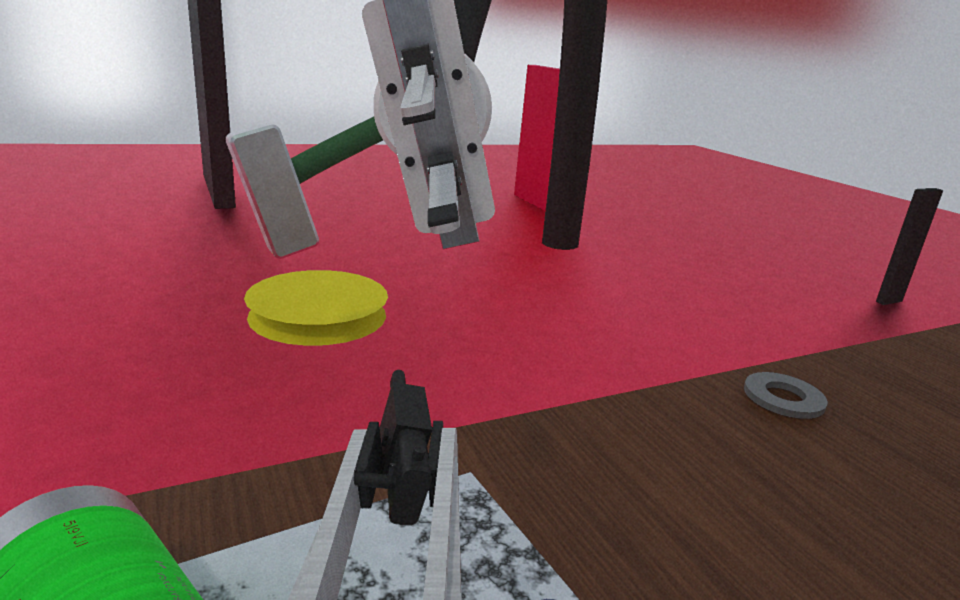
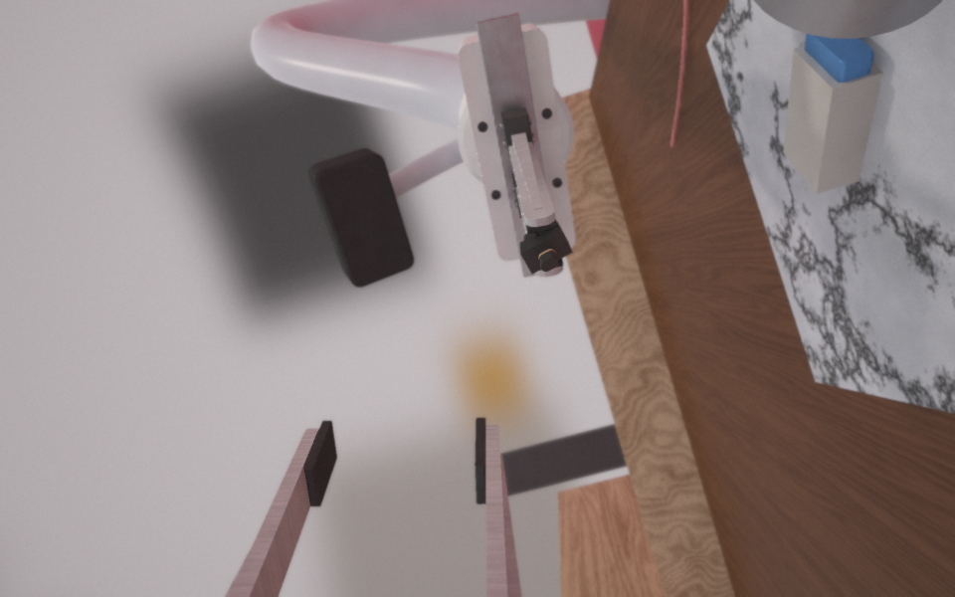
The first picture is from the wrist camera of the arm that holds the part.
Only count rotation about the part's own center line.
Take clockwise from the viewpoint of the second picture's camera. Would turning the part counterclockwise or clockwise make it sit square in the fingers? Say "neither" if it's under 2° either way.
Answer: clockwise
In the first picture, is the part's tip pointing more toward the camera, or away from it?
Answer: away
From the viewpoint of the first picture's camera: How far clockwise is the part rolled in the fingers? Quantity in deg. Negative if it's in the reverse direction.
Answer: 18.8
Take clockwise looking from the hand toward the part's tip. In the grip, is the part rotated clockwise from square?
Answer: yes
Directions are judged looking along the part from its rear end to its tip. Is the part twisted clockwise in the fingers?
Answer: yes
